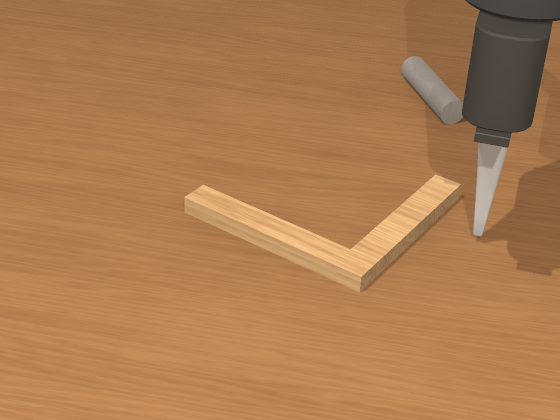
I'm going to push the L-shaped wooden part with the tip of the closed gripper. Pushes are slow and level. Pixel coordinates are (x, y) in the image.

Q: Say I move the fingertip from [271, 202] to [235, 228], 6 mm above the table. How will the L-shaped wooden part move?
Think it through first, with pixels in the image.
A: In the image, it goes mostly left.
The center of mass is at [336, 229].
The push's line passes above the center of mass.
Pushing left, above the center of mass, turns it counterclockwise.
Answer: It slides, and turns counterclockwise by about 15° (seen from above).
